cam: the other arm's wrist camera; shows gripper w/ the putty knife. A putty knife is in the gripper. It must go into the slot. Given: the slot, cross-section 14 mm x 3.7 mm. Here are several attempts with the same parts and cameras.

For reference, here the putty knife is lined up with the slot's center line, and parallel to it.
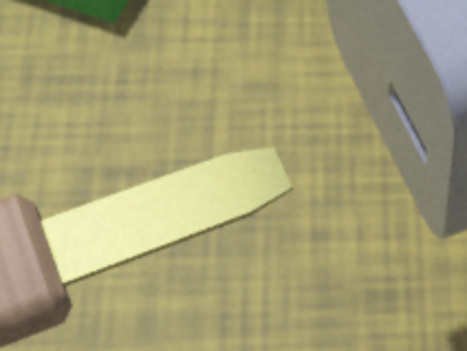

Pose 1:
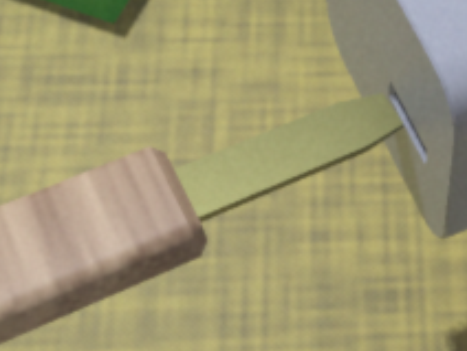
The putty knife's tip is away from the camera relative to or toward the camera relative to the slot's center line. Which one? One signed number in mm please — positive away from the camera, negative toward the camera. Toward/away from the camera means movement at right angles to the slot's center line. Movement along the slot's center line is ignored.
5.3

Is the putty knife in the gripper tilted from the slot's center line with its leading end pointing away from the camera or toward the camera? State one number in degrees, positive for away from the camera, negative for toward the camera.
1.2
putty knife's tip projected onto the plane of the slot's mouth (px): [395, 108]

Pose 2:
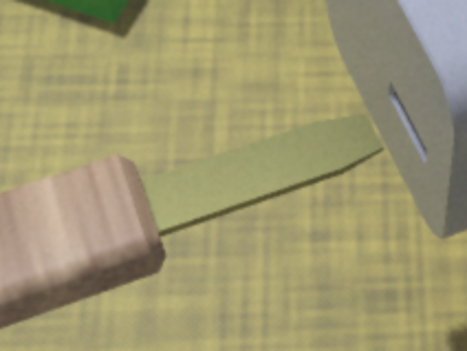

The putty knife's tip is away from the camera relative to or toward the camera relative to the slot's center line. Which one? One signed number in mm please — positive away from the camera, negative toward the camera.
-2.4

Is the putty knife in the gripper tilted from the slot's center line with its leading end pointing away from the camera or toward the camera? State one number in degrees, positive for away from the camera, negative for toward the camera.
-1.7
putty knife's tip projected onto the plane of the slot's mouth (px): [409, 119]

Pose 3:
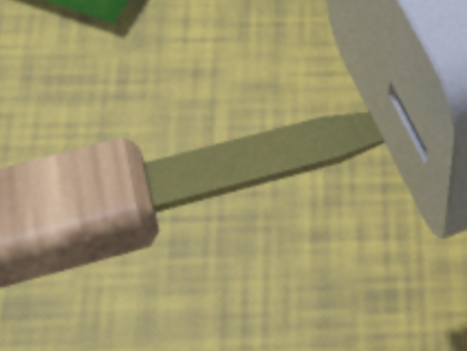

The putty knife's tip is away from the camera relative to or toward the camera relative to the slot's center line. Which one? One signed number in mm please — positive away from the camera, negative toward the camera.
-1.9

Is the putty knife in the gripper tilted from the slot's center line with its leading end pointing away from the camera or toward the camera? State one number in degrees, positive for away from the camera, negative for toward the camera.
-3.6
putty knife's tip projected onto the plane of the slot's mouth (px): [407, 115]

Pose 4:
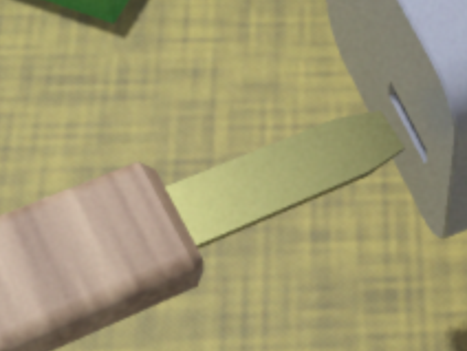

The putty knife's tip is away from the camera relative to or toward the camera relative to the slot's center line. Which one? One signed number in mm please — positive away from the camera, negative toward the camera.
-1.5

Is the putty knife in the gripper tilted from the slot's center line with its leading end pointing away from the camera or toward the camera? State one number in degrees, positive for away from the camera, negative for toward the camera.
6.9
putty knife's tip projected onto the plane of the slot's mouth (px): [410, 123]
